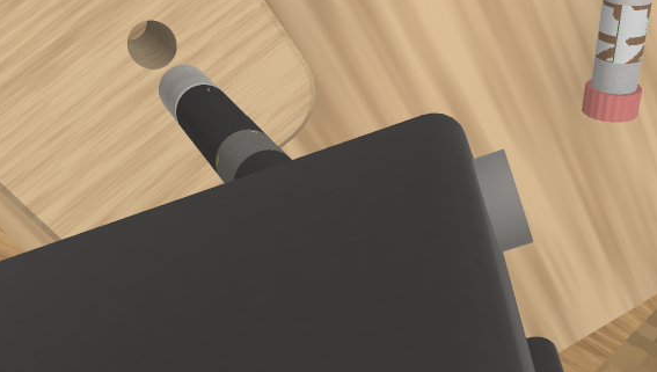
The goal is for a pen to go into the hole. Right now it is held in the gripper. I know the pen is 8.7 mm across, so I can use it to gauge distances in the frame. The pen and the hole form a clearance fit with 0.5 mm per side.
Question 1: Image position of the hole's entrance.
x=152, y=45
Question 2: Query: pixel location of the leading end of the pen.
x=183, y=88
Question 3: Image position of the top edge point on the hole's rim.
x=148, y=20
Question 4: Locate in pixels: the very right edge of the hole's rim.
x=176, y=43
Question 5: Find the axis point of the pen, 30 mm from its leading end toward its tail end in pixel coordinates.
x=234, y=145
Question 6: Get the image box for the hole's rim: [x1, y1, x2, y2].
[127, 20, 176, 69]
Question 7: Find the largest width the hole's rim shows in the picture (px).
51 px
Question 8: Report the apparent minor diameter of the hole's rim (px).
48 px
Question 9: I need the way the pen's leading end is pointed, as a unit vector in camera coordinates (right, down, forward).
[-0.46, -0.44, 0.77]
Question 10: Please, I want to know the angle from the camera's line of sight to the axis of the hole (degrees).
13°
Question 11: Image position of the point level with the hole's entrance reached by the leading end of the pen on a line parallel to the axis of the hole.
x=152, y=56
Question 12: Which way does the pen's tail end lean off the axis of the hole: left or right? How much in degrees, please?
right, 1°
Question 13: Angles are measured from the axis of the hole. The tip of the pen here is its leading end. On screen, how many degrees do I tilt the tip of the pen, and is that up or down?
3°, down
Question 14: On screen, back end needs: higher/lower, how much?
Higher, 3°
